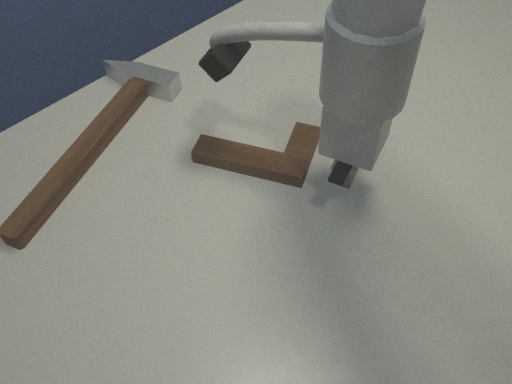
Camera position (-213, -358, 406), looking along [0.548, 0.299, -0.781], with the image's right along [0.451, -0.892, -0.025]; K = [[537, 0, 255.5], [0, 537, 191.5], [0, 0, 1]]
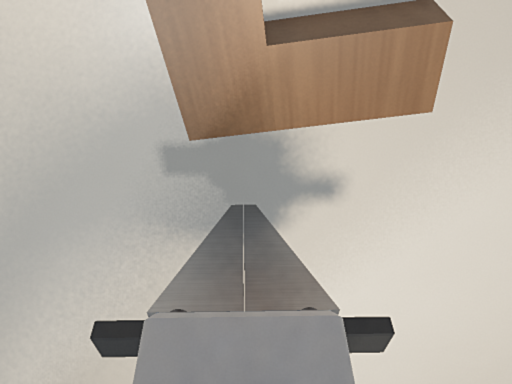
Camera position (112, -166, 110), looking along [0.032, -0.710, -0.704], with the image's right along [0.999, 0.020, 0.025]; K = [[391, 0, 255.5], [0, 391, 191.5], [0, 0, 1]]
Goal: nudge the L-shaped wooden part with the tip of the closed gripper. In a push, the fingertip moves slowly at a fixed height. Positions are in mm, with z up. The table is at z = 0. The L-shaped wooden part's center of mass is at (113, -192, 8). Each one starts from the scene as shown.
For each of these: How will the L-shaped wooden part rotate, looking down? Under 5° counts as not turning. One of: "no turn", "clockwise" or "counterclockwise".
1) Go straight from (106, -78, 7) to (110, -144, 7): no turn
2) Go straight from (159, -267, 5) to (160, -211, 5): counterclockwise
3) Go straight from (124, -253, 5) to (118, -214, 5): no turn
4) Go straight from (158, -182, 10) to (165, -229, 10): clockwise
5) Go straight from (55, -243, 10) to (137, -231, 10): counterclockwise
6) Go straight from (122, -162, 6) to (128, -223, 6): clockwise
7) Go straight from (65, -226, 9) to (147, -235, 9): counterclockwise
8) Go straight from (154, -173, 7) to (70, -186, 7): counterclockwise
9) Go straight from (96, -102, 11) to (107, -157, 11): no turn
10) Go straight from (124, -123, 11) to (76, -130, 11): counterclockwise
